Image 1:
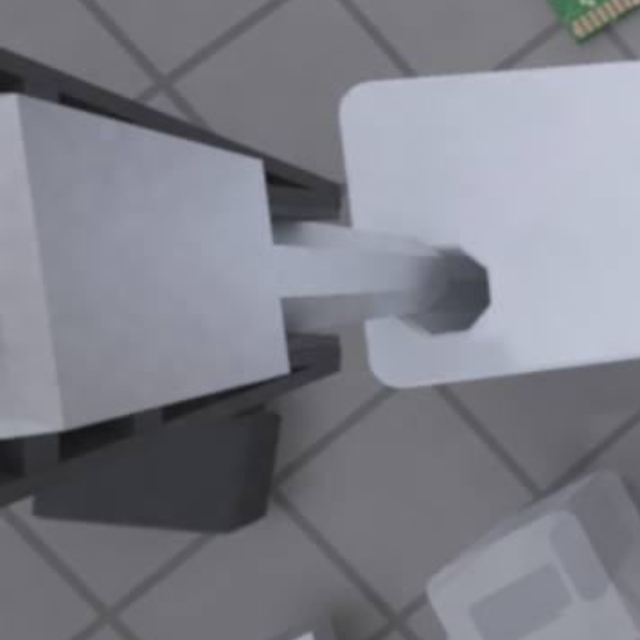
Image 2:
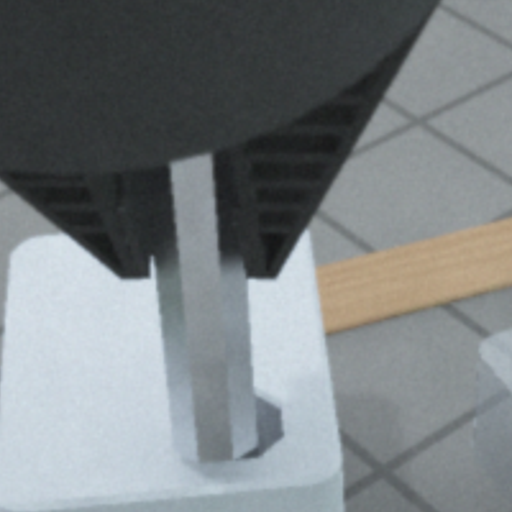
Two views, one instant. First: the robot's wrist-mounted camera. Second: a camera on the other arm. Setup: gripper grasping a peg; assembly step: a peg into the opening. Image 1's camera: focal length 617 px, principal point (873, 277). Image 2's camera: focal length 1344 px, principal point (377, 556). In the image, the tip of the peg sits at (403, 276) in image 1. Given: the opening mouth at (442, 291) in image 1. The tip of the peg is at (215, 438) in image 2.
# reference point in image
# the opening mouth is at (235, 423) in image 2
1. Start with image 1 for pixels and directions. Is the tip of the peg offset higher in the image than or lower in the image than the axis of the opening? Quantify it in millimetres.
Higher, 2 mm
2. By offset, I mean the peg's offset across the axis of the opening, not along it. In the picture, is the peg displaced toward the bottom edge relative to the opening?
No
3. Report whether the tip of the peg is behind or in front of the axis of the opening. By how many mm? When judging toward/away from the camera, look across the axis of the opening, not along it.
Behind, 5 mm
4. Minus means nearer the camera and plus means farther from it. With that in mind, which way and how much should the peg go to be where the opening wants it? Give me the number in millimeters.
-5 mm
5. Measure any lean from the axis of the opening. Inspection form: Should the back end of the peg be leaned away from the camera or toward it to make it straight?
The back end should be leaned 11° away from the camera.
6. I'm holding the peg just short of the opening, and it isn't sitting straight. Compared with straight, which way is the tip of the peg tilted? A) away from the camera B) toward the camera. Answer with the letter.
A
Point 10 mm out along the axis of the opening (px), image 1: (400, 292)
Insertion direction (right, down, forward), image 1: [-0.11, 0.01, 0.99]
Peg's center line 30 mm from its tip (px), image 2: (198, 236)
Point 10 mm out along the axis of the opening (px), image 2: (229, 370)
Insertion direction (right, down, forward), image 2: [0.01, 0.63, 0.77]
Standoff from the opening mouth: 2 mm
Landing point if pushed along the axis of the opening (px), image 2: (216, 446)
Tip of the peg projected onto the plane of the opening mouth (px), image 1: (410, 276)
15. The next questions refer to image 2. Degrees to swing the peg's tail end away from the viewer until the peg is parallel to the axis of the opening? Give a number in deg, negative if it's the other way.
-11
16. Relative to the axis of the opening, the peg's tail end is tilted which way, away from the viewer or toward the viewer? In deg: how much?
Away, 11 degrees
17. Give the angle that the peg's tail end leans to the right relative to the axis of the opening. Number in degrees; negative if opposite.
3
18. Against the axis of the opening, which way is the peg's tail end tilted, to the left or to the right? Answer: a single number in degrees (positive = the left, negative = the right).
-3
